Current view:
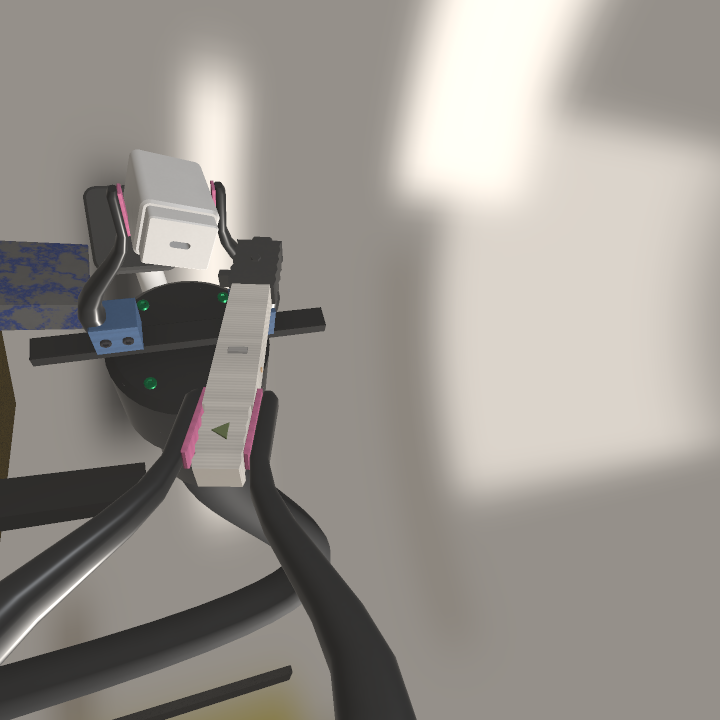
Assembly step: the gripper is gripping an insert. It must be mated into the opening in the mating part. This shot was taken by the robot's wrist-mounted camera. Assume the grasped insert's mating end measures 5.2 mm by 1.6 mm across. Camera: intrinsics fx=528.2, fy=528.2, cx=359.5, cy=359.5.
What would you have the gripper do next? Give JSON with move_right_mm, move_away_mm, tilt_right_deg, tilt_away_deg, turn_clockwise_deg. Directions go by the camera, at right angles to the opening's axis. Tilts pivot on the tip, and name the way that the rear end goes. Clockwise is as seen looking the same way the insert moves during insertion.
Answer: {"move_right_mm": -21.4, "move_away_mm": 8.9, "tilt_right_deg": 20, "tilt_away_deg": 3, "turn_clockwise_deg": 22}
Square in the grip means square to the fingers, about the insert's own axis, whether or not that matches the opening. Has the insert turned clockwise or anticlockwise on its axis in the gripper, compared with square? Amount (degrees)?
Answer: 0°
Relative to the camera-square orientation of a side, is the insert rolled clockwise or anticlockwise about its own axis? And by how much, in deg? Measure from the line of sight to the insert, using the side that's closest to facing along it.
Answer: Anticlockwise, 13°
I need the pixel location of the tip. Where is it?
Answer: [262, 239]
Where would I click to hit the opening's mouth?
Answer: [180, 245]
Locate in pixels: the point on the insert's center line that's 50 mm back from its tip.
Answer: [234, 389]
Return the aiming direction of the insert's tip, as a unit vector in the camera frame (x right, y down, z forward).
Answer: [-0.01, -0.74, 0.67]
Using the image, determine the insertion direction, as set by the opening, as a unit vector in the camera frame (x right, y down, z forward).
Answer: [-0.36, -0.71, 0.61]
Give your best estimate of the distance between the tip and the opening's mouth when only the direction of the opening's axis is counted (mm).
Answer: 20.5 mm
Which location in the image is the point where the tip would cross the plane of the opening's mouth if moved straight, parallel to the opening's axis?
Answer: [244, 198]
